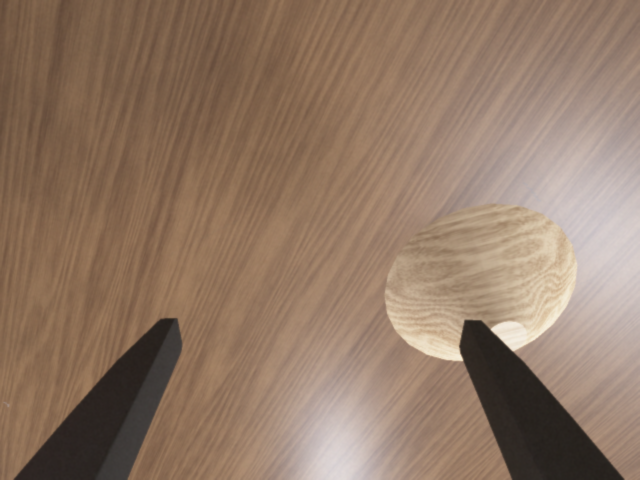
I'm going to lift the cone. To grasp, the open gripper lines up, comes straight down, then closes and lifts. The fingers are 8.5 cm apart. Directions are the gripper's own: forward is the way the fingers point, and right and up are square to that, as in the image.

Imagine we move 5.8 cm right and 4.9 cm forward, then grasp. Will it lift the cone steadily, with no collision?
No.

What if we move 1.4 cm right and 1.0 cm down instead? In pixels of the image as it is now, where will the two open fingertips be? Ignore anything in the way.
(231, 355) and (503, 357)

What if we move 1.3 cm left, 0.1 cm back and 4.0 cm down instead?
(160, 424) and (407, 426)

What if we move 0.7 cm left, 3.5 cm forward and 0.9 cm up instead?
(187, 248) and (418, 249)
